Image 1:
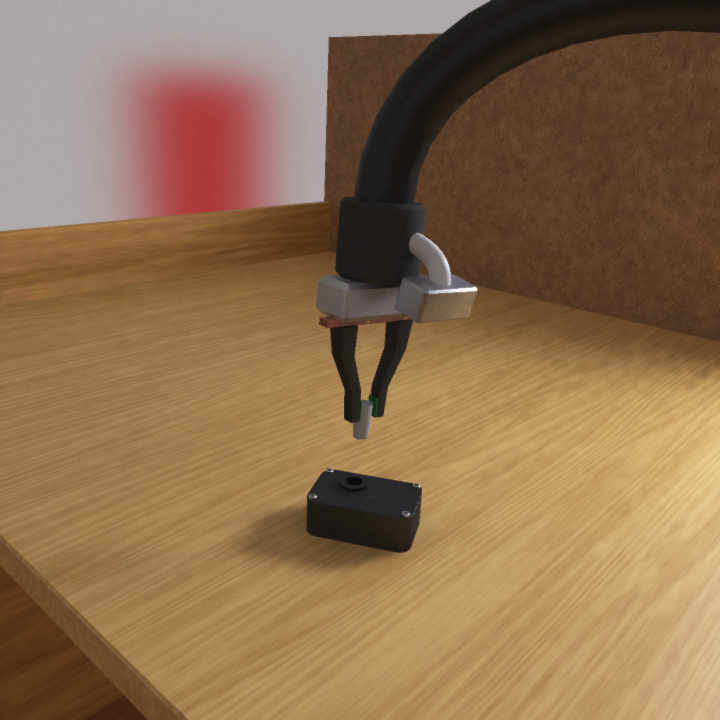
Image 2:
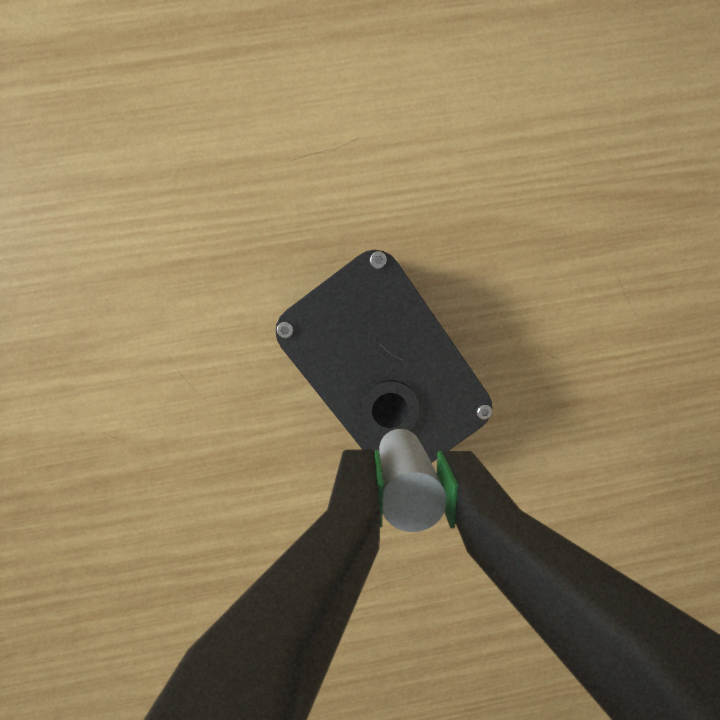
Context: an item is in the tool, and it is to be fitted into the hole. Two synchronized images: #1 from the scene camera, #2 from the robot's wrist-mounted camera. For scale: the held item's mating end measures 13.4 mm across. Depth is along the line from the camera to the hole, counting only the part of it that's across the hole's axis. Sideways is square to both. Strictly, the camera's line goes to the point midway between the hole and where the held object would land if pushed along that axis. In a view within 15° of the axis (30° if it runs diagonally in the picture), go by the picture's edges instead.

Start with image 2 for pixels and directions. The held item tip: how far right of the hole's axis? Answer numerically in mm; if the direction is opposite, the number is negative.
-2.2

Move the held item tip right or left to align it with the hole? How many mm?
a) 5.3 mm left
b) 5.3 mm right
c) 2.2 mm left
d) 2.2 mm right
d

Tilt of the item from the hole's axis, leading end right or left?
right

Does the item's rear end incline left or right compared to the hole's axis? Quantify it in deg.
left, 4°

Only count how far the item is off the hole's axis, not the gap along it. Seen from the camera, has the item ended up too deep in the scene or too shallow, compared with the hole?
Too shallow

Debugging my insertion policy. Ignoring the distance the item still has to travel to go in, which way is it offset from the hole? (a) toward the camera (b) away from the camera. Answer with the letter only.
a

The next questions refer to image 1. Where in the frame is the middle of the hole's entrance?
(353,481)

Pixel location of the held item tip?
(360,436)

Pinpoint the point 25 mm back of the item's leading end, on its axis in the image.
(363,405)

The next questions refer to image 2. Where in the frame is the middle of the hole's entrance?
(390,410)

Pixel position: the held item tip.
(399,448)

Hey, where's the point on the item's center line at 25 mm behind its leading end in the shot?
(412,496)

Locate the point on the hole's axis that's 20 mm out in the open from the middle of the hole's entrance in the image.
(399,429)

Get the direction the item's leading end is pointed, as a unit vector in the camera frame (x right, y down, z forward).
[-0.01, -0.21, 0.98]

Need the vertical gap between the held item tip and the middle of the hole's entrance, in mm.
38.4 mm

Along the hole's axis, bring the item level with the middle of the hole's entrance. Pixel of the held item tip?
(382,406)

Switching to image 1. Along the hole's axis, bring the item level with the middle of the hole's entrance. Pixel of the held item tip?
(358,480)
